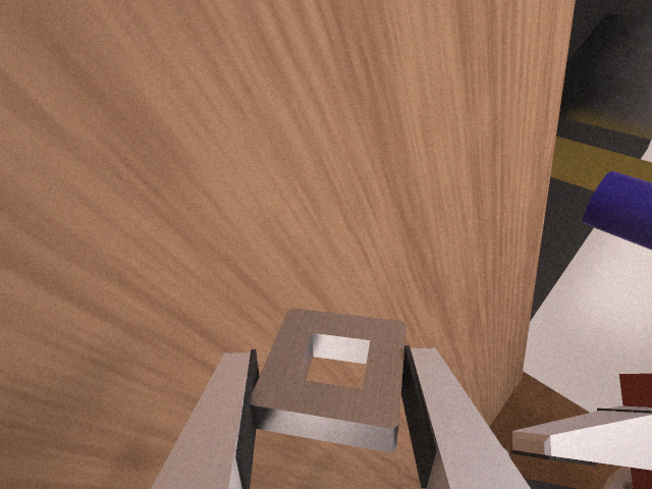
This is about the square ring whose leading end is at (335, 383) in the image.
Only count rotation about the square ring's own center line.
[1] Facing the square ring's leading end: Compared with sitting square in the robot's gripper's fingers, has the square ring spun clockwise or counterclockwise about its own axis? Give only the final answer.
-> counterclockwise
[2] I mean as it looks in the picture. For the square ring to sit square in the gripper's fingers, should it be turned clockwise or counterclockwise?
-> counterclockwise
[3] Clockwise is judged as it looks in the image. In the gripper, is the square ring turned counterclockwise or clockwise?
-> clockwise
